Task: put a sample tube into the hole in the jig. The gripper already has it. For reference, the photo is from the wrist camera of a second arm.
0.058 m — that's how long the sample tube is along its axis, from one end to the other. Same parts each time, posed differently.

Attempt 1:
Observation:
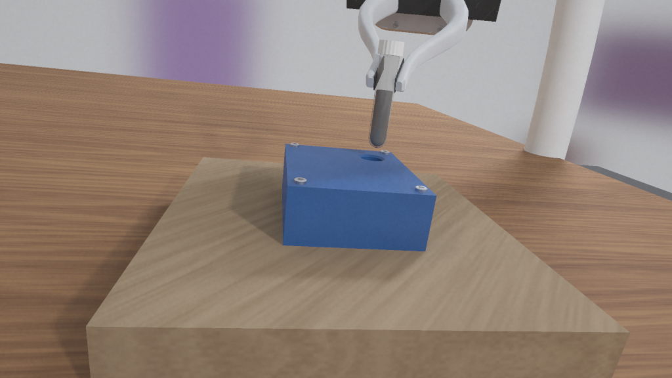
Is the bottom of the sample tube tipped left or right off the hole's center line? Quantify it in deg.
0.0°
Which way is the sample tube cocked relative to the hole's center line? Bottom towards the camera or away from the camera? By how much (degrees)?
0.0°

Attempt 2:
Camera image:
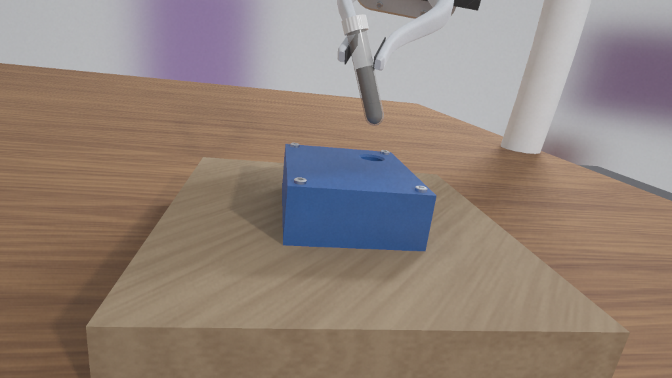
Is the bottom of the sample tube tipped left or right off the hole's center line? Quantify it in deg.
right, 20.2°
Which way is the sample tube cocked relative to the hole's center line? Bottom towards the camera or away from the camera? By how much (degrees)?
towards, 4.3°

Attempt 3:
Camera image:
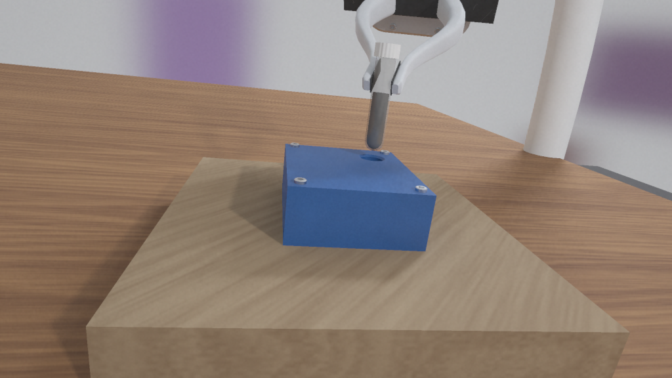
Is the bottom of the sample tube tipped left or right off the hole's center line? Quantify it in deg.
0.0°
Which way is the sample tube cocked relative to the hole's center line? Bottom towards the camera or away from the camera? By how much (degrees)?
0.0°

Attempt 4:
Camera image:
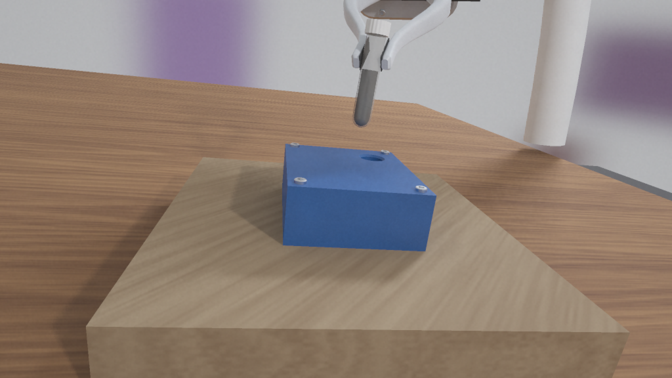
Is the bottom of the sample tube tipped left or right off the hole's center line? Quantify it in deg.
left, 2.7°
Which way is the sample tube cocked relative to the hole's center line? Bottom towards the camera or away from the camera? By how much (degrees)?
towards, 3.5°

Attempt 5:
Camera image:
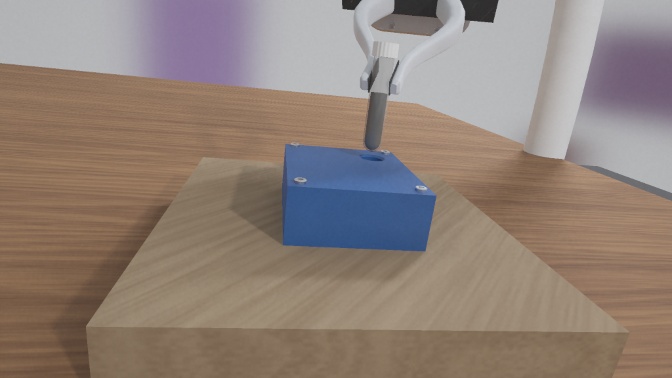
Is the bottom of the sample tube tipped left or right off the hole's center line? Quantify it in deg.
0.0°
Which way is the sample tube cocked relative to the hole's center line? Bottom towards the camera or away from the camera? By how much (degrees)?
0.0°
